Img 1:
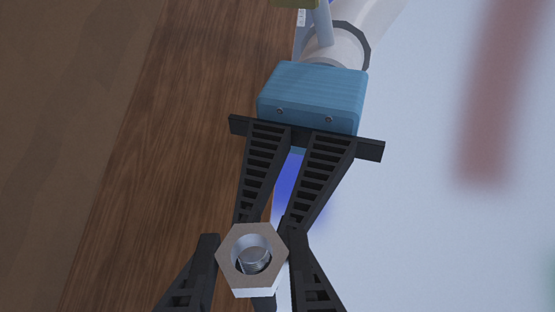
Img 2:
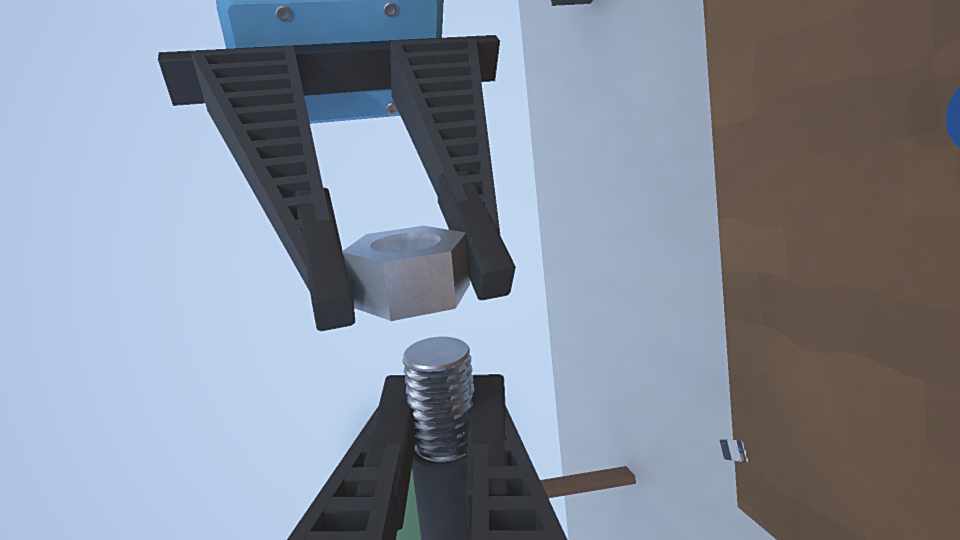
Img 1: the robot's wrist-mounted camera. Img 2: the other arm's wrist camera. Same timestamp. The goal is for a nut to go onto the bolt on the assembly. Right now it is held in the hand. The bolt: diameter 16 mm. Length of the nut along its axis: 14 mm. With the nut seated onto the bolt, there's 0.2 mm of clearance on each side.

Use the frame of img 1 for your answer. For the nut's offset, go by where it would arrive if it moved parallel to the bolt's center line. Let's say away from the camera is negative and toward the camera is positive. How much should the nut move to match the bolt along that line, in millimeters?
-12 mm

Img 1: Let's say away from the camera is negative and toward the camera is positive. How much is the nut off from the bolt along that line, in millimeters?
+12 mm
